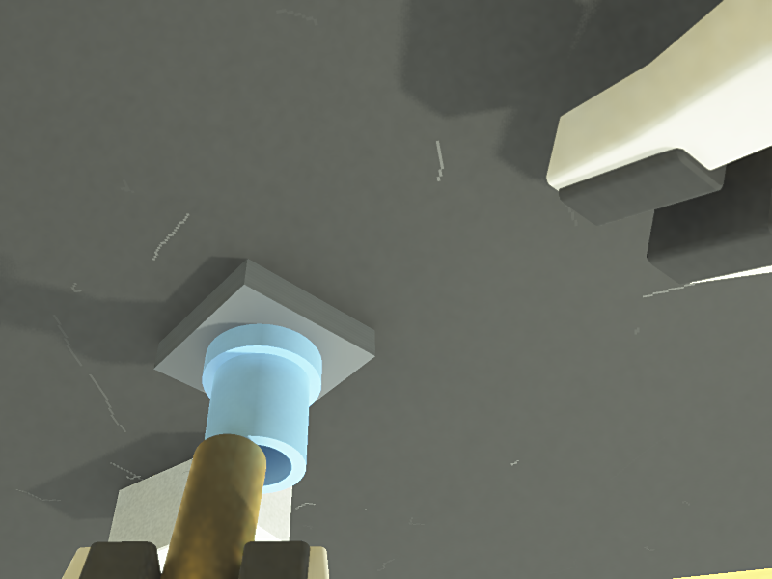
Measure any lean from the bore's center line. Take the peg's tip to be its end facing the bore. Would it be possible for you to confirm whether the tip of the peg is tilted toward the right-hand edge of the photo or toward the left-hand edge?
It is tilted toward the right-hand edge.

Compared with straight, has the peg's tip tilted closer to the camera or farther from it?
Farther from the camera.

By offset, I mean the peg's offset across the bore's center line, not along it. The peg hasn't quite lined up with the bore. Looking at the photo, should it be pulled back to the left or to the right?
It should be pulled back to the right.

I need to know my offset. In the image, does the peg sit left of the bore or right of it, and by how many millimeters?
Left of it, 4 mm

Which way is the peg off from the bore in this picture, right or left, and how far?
Left, 4 mm

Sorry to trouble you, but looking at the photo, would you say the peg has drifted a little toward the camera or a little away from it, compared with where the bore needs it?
toward
